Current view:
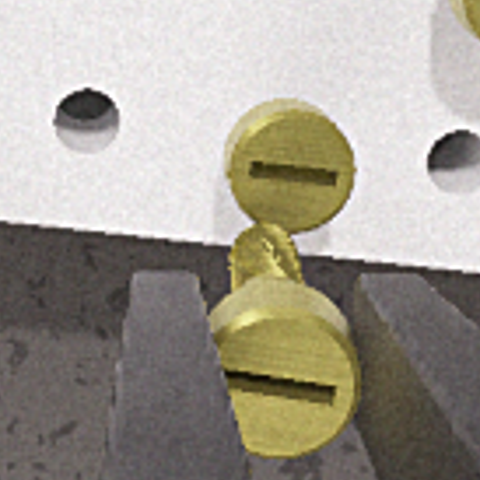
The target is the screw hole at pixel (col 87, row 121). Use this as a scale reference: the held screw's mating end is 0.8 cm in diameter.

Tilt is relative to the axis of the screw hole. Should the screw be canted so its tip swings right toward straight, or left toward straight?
Left
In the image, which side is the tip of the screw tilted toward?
Right
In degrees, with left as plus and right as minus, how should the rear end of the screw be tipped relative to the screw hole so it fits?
-5.0°
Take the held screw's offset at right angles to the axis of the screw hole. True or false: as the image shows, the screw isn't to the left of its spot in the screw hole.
True
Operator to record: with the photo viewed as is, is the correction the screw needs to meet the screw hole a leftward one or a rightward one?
Leftward
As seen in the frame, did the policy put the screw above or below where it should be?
Below
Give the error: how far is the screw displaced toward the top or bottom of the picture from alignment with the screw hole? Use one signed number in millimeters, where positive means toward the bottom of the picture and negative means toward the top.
+11.7 mm
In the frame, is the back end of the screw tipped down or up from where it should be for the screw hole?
down
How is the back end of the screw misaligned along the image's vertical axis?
Tilted down
